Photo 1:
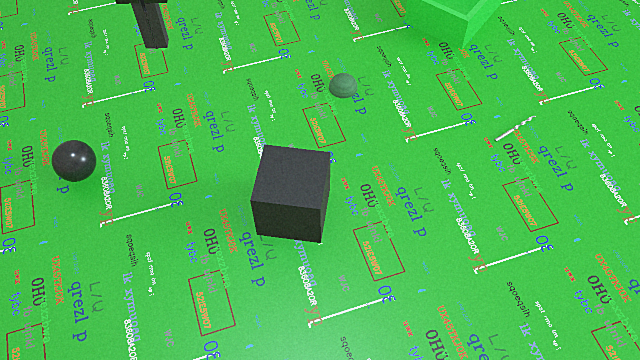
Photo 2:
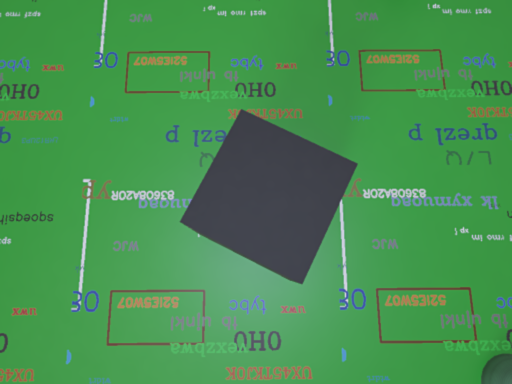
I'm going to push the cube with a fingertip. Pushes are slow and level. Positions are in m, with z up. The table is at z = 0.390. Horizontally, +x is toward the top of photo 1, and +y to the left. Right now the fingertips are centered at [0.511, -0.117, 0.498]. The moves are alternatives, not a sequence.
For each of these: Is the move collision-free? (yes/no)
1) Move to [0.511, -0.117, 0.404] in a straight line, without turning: yes
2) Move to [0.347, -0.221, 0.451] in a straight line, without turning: yes
